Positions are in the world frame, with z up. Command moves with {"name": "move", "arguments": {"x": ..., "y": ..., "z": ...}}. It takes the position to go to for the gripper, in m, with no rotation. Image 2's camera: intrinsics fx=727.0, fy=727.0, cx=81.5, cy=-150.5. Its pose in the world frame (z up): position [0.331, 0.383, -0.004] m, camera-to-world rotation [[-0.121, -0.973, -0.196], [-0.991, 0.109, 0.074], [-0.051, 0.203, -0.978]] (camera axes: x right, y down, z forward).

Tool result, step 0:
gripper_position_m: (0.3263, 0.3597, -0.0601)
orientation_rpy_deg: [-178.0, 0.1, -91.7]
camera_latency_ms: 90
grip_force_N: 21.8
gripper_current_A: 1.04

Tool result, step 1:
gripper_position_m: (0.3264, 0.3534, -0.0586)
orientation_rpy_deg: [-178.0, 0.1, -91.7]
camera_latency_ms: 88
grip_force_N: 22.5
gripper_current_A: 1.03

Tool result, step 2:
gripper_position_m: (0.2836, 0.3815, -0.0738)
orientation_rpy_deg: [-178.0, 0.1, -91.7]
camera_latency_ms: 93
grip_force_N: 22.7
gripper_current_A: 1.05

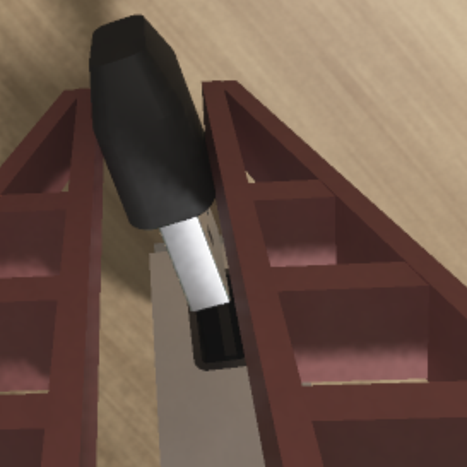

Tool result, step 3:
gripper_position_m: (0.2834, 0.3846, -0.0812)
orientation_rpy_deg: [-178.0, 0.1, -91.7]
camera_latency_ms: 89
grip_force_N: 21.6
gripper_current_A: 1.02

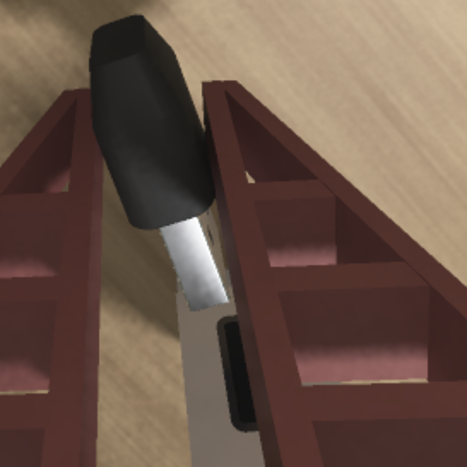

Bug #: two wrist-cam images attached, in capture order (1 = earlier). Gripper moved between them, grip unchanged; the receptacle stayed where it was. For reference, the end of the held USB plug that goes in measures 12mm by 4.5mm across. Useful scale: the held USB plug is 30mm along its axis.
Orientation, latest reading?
[-178.0, 0.1, -91.7]
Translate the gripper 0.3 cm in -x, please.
{"name": "move", "arguments": {"x": 0.2804, "y": 0.3846, "z": -0.0812}}
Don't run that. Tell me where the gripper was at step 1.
(0.3264, 0.3534, -0.0586)
